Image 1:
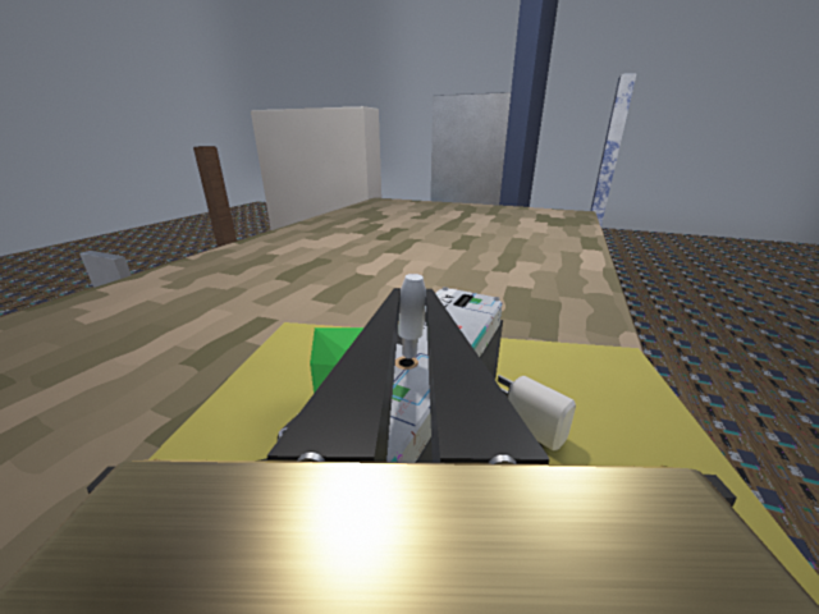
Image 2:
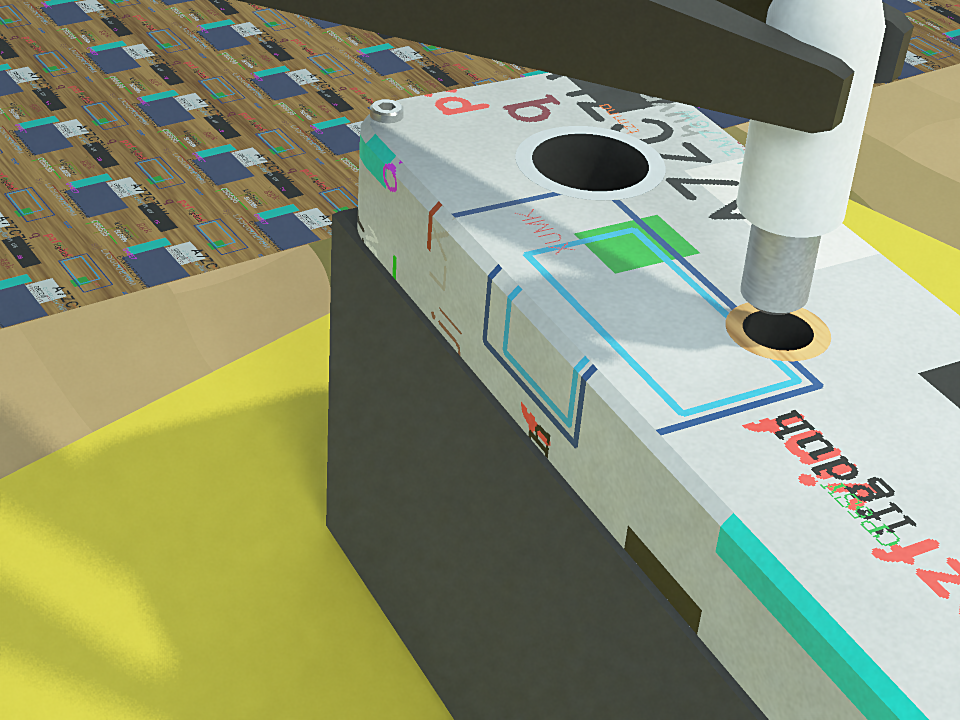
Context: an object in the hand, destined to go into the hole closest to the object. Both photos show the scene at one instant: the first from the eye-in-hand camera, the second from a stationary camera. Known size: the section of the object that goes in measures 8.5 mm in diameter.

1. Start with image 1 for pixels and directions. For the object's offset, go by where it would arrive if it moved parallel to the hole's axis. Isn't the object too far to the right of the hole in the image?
Yes
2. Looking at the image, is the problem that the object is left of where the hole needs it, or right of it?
It's right of it.
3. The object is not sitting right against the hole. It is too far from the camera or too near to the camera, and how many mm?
Too near to the camera, by 0.9 mm.
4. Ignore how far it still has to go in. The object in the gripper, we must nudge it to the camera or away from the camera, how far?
Away from the camera, 0.9 mm.
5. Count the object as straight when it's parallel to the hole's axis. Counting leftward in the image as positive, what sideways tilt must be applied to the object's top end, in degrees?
3°
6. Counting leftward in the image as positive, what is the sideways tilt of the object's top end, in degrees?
-3°
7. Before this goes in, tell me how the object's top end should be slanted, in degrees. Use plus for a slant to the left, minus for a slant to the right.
+3°
